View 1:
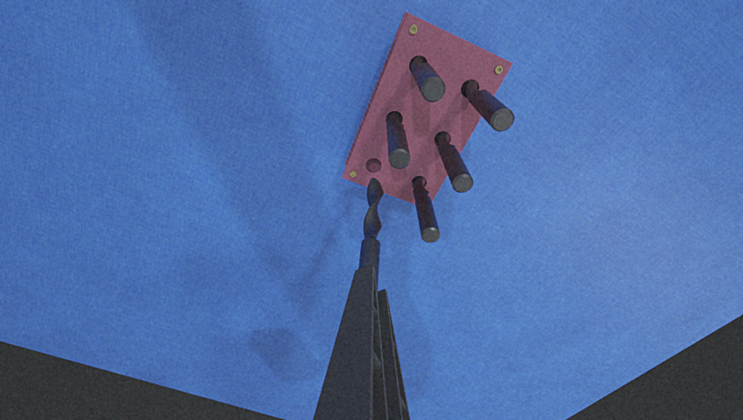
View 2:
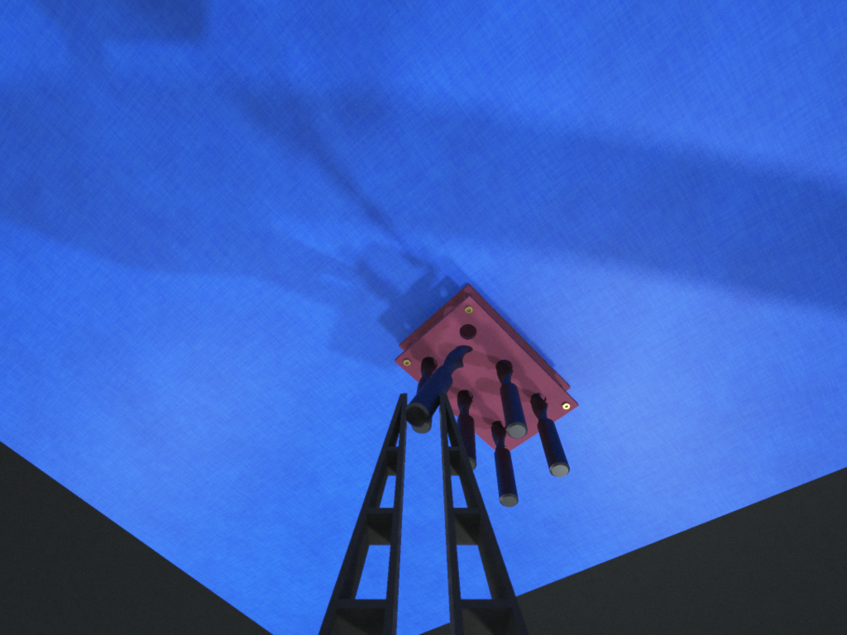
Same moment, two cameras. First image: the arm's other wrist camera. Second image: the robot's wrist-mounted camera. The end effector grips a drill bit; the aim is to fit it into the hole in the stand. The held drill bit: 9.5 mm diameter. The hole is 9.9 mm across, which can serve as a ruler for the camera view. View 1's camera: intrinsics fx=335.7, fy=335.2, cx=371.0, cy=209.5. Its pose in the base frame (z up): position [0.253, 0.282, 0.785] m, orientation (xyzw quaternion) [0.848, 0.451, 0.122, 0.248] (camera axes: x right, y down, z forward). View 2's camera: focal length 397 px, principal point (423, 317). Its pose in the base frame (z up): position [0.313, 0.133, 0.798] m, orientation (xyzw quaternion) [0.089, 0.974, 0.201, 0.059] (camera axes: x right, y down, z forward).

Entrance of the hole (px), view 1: (373, 165)
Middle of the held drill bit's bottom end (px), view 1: (376, 182)
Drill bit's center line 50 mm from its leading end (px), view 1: (369, 255)
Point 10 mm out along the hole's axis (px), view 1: (373, 172)
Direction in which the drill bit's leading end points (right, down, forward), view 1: [0.07, -0.75, 0.66]
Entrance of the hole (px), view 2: (468, 331)
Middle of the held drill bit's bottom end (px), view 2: (464, 349)
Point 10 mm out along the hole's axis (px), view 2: (468, 339)
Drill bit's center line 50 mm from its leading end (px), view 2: (437, 386)
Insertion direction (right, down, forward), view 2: [0.08, -0.40, 0.91]
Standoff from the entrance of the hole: 19.3 mm
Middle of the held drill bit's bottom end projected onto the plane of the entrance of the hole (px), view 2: (463, 332)
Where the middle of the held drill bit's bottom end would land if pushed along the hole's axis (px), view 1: (376, 168)
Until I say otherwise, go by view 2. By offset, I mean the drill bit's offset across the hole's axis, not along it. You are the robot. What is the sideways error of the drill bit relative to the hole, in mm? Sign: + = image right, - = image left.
-2.5 mm
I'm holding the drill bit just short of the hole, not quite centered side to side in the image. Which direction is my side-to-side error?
Leftward.
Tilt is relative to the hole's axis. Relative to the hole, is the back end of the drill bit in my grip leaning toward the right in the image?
No
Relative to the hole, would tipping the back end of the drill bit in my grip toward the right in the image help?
Yes
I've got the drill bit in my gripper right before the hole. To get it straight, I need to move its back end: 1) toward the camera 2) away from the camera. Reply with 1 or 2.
2
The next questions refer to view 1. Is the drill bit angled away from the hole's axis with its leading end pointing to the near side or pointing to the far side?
Near side
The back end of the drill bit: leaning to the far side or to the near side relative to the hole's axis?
Far side
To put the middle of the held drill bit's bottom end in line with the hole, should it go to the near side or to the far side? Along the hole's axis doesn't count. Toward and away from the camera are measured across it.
Near side
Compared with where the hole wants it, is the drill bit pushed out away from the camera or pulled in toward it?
Pushed out
